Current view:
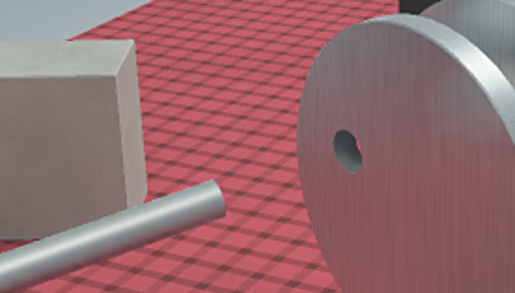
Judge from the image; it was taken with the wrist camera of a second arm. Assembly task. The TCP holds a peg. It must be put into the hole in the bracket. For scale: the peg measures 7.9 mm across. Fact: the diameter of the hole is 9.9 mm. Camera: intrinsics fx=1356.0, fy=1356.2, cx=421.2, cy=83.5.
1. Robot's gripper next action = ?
Tilt the peg's back end 15.6° closer to the camera, pivoting on its tip. Shift the peg 0.0013 m farther from the camera. Then push it straight in.
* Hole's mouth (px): [347, 151]
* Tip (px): [218, 198]
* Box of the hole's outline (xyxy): [333, 129, 361, 173]
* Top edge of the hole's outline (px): [340, 129]
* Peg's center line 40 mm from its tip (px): [21, 268]
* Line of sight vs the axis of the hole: 55.6°
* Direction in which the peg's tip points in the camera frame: [0.87, -0.30, 0.38]
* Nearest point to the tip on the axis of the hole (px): [214, 197]
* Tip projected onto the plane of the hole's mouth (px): [351, 152]
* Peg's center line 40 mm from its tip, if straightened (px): [33, 262]
